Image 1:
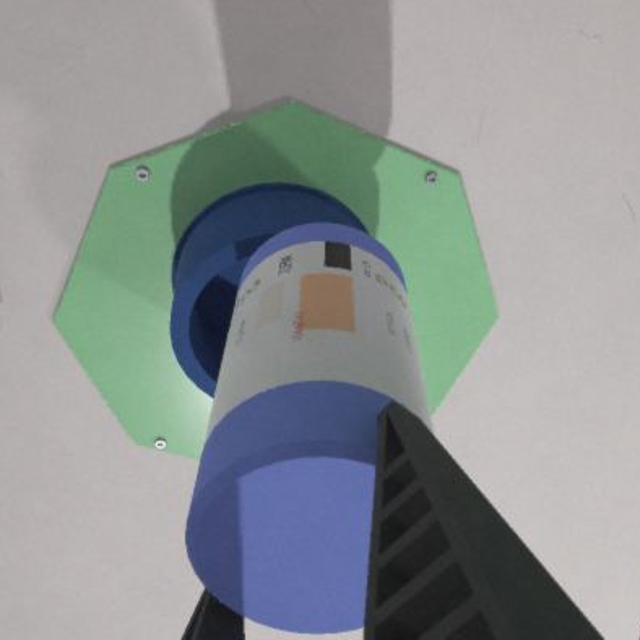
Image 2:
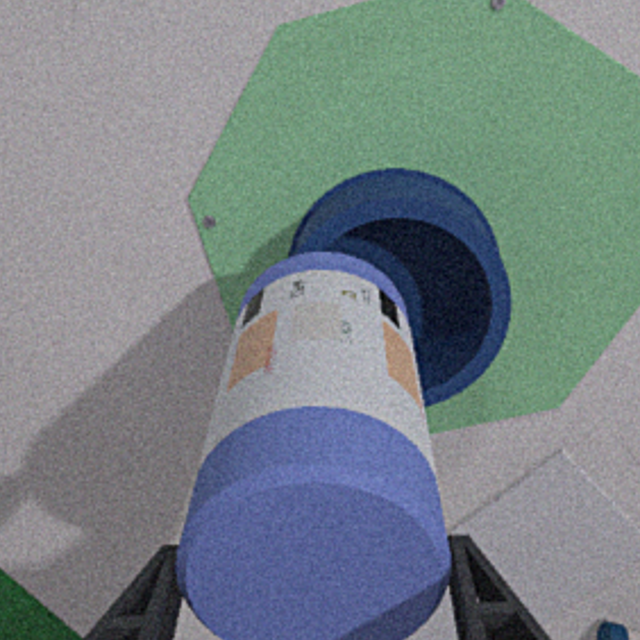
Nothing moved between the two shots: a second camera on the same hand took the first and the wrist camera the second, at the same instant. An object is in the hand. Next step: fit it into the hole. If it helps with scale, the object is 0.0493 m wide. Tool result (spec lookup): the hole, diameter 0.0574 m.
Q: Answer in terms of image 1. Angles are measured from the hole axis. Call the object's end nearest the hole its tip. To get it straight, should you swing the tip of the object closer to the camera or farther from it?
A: closer
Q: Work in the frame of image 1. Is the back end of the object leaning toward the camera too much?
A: Yes
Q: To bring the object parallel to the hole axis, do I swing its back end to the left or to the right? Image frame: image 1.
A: right
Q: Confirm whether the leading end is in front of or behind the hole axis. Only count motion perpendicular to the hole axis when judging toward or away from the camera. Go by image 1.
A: in front
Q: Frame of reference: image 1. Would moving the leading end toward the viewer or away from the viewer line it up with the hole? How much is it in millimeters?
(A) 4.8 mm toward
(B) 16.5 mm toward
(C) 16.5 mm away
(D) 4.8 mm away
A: C
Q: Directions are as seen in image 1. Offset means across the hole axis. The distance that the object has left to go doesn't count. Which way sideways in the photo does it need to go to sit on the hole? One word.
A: left
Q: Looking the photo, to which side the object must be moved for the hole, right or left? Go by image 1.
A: Left
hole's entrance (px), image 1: (281, 330)
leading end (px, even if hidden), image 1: (322, 295)
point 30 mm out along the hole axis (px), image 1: (286, 390)
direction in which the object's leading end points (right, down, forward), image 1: [-0.03, -0.45, 0.89]
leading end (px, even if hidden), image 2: (323, 327)
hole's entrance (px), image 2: (396, 310)
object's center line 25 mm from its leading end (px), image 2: (321, 373)
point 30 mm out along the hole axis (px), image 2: (400, 352)
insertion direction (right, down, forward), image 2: [0.02, -0.36, 0.93]
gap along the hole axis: 9.0 mm
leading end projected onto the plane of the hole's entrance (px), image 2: (325, 315)
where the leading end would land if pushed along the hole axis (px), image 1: (320, 280)
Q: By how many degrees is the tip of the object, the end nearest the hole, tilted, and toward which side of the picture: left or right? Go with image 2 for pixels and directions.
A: 3° to the left
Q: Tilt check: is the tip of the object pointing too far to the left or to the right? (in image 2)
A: left
